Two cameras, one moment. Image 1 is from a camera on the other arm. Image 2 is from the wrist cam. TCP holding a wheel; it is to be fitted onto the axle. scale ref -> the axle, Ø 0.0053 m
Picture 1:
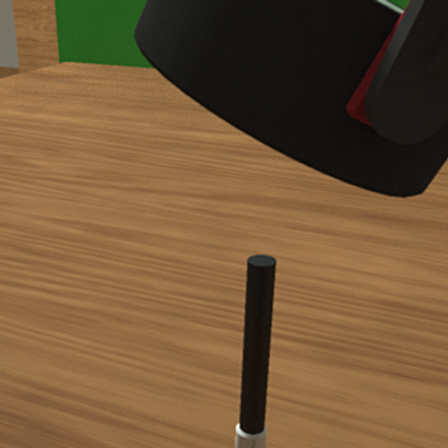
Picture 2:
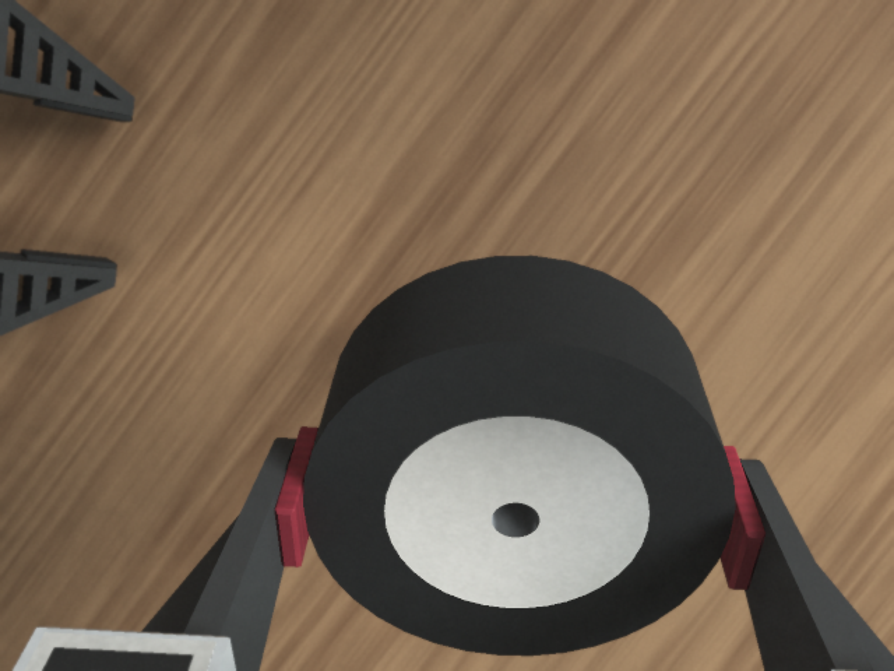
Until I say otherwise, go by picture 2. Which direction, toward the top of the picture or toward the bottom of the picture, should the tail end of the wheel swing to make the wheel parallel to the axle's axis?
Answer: Up

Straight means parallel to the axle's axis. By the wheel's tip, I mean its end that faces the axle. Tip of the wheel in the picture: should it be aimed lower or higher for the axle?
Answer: lower

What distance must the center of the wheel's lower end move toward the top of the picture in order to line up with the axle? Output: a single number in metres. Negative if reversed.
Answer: 0.000

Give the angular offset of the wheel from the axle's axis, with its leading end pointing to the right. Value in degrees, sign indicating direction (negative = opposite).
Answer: 8

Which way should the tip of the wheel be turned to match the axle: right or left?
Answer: Left

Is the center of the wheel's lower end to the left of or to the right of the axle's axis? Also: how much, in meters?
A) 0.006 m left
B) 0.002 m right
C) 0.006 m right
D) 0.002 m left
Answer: A

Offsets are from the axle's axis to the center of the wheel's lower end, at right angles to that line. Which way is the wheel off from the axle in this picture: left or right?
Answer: left
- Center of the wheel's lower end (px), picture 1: (280, 109)
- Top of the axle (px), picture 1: (261, 260)
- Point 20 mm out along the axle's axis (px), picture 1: (268, 150)
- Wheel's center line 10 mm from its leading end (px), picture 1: (314, 48)
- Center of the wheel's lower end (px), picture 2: (513, 416)
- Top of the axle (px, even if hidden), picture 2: (520, 379)
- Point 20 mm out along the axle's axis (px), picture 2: (544, 404)
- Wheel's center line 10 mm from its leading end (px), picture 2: (514, 464)
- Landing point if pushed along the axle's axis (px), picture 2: (485, 377)
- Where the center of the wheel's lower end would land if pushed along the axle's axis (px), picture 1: (269, 274)
